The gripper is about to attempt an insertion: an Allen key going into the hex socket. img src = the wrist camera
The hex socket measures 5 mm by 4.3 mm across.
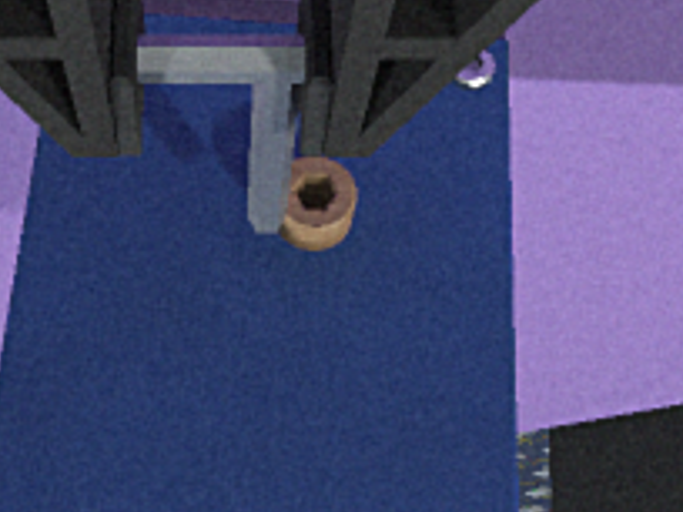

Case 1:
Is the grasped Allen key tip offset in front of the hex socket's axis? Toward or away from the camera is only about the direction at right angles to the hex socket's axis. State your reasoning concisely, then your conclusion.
Tip at [266, 217], hex socket at [315, 191]
Gap along the axis ≈ 1.4 mm
Pushed straight in, it lands at [266, 222]
Its miss has a component of 36.4 px toward the viewer
Scale that way ≈ 7.6 px/mm
Offset = 36.4 / 7.6 = 4.8 mm
Answer: yes
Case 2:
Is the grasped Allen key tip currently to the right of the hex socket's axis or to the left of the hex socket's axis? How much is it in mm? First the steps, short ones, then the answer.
Tip at [266, 217], hex socket at [315, 191]
Gap along the axis ≈ 1.4 mm
Pushed straight in, it lands at [266, 222]
Its miss has a component of 45.2 px to the left
Scale that way ≈ 8.3 px/mm
Offset = 45.2 / 8.3 = 5.4 mm
Answer: 5.4 mm left
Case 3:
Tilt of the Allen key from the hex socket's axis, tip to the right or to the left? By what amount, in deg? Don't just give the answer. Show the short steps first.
Tip at [266, 217]
30 mm back along its center line: [275, 98]
If it were straight, that would be at [275, 98]
The difference has a component of 0.0 px to the left
At about 10.08 px/mm, that's 0.0 / 10.08 = 0.0 mm
Its rear end leans asin(0.0 / 30) = 0° that way
Answer: 0°
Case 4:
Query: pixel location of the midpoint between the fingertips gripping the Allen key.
[220, 93]
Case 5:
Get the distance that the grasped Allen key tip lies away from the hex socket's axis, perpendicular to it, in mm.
7.2
